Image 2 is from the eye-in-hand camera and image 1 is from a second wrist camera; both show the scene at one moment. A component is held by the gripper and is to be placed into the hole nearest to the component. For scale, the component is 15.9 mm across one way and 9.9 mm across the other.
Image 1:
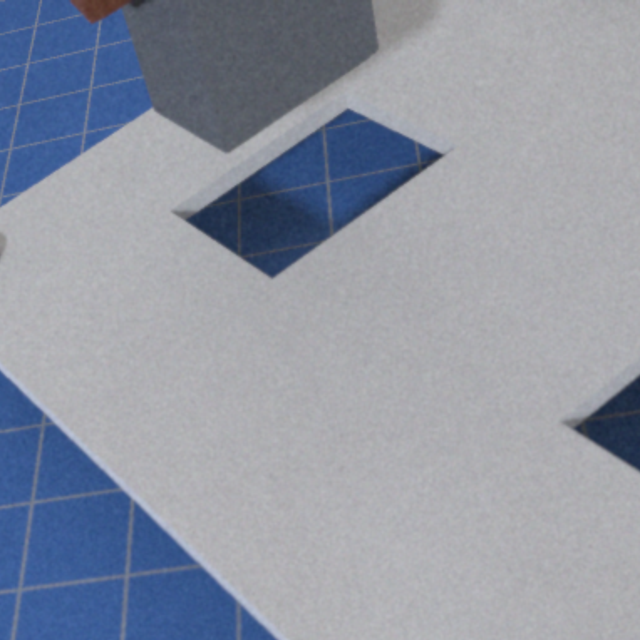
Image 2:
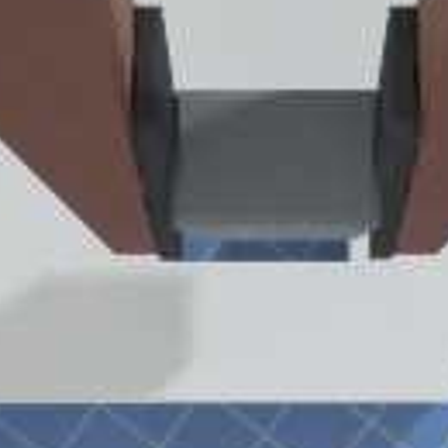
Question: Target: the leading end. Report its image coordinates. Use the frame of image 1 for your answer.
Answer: [266, 88]
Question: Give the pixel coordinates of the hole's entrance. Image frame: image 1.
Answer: [311, 179]
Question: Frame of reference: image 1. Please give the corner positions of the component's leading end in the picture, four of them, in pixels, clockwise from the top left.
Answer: [168, 117], [301, 29], [367, 59], [229, 153]
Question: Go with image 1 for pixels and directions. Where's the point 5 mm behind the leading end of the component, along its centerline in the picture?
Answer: [254, 33]
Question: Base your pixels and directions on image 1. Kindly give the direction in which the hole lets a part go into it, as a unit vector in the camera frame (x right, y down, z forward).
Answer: [0.26, 0.61, 0.75]
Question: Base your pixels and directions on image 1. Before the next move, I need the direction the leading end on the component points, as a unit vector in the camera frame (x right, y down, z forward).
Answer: [0.25, 0.61, 0.75]
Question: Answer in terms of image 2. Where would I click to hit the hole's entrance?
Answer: [254, 190]
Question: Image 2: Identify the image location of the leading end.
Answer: [273, 188]
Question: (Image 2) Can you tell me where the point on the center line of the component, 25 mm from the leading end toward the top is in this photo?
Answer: [276, 162]
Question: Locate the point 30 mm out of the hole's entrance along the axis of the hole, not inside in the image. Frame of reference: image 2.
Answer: [252, 165]
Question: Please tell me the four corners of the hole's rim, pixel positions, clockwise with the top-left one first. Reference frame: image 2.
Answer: [155, 116], [353, 116], [351, 262], [158, 262]
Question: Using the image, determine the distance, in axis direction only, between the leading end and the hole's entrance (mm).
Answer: 10.1 mm
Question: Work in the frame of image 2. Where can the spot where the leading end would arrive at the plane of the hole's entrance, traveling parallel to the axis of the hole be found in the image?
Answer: [272, 195]
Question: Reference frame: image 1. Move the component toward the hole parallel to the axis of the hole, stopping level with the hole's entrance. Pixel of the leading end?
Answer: [290, 188]
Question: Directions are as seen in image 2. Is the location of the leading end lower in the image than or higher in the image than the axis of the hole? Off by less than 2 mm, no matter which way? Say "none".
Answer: none
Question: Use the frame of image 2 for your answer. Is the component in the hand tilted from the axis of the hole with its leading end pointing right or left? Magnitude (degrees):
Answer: 0°
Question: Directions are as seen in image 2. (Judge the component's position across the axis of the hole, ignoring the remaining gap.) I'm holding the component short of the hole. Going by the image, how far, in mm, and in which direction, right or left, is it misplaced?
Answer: 2.0 mm, right
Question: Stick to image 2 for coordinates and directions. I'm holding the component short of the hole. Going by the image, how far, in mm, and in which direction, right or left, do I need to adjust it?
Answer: 2.0 mm, left
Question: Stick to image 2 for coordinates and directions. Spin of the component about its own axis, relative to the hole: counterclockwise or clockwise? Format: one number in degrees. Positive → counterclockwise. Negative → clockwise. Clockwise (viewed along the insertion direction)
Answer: 0
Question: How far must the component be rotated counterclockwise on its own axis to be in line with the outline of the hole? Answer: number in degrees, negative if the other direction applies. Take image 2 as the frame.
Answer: 0
